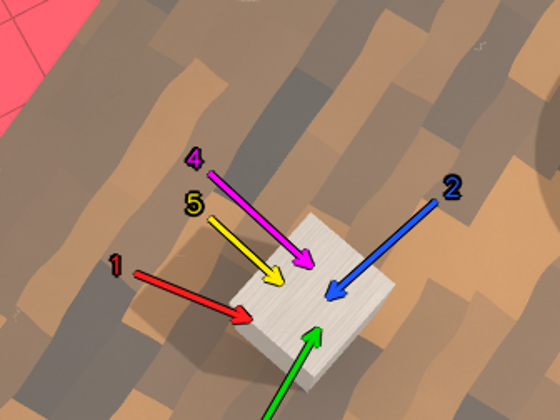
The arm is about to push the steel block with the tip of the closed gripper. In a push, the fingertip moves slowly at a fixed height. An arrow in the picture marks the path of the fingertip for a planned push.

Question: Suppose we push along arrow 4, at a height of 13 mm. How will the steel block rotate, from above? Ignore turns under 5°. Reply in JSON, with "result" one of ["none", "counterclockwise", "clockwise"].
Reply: {"result": "clockwise"}
